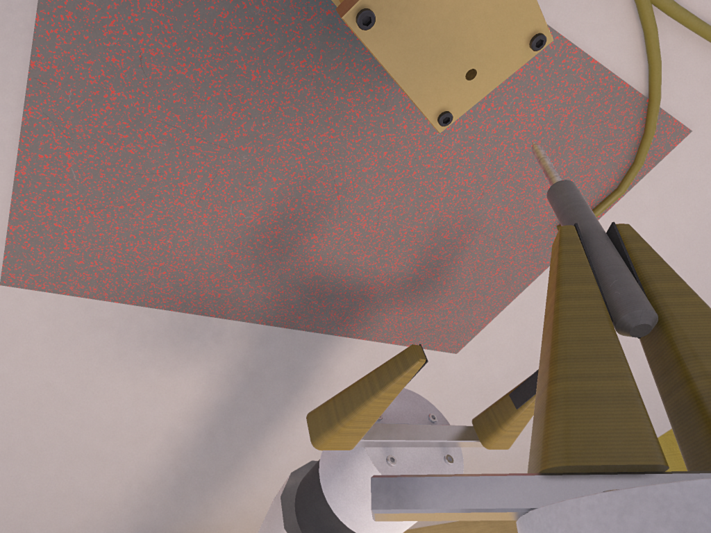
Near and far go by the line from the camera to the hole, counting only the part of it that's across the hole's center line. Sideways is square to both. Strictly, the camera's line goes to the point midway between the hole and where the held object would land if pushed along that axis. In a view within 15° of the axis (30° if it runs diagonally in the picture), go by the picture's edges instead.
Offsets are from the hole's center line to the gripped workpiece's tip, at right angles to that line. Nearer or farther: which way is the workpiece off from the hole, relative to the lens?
Farther

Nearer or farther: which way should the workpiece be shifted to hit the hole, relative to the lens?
Nearer

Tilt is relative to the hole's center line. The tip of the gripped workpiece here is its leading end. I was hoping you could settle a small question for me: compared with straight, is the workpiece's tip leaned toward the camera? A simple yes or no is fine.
No

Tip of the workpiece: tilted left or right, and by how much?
Right by 5.5°

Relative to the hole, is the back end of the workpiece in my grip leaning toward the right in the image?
No

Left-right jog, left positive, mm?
1 mm

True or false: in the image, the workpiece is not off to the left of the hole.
True

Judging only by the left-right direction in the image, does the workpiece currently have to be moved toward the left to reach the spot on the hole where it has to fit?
Yes
